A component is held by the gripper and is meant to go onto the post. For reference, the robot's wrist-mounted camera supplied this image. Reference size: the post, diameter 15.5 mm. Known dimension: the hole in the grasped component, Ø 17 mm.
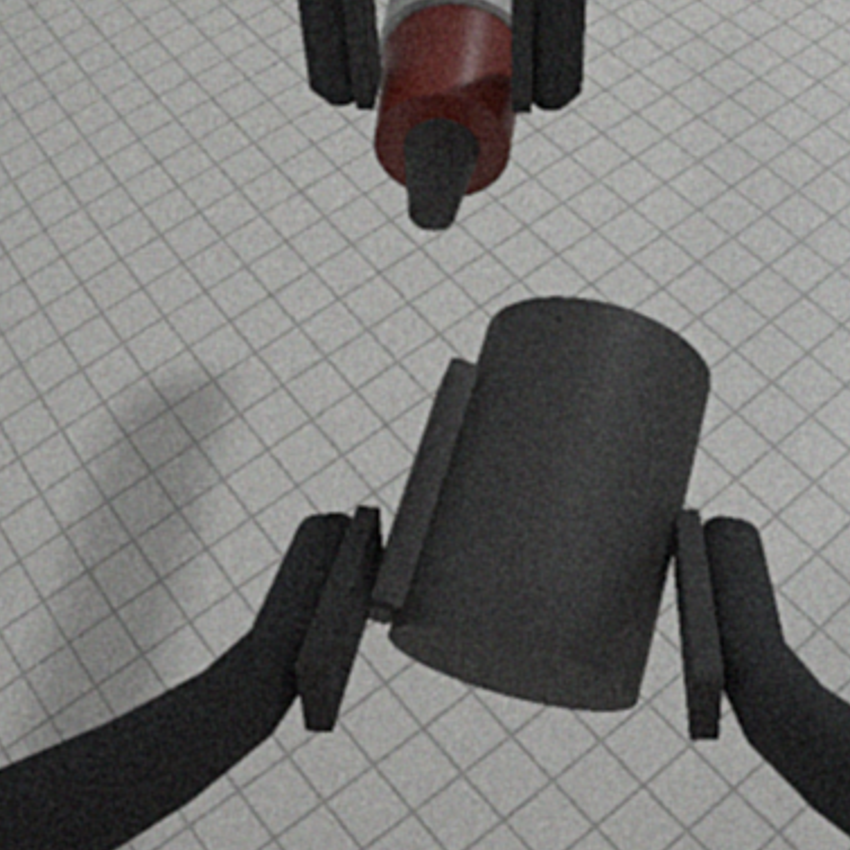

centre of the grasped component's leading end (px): (598, 358)
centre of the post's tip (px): (431, 214)
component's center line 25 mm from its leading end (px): (525, 621)
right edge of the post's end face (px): (456, 216)
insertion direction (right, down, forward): [0.01, -0.72, 0.69]
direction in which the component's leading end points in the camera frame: [0.24, -0.82, 0.52]
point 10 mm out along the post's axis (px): (420, 291)
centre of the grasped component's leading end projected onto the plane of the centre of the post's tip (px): (599, 245)
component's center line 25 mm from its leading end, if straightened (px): (597, 607)
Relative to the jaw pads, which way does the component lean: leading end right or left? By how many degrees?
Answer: right, 13°
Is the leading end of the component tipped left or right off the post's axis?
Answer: right
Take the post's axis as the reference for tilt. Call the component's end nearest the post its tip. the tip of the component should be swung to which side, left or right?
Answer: left
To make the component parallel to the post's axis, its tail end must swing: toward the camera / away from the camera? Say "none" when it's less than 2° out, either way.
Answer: toward
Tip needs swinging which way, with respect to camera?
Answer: Away from the camera.
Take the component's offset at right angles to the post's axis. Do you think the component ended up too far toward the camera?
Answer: No
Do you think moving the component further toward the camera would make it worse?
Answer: No
